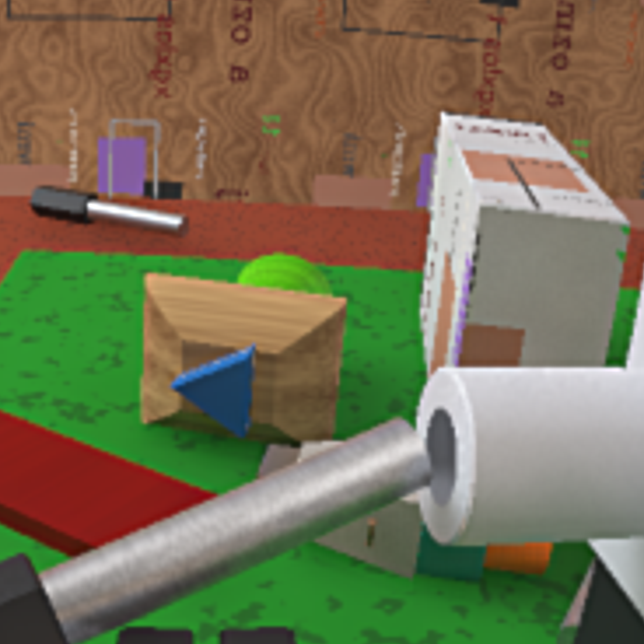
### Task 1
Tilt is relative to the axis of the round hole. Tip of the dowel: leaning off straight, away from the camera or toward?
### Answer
Away
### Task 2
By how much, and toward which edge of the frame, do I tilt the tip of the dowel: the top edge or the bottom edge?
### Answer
22° toward the bottom edge
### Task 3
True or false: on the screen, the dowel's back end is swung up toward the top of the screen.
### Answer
False
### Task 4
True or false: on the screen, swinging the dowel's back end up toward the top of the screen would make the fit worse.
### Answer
False
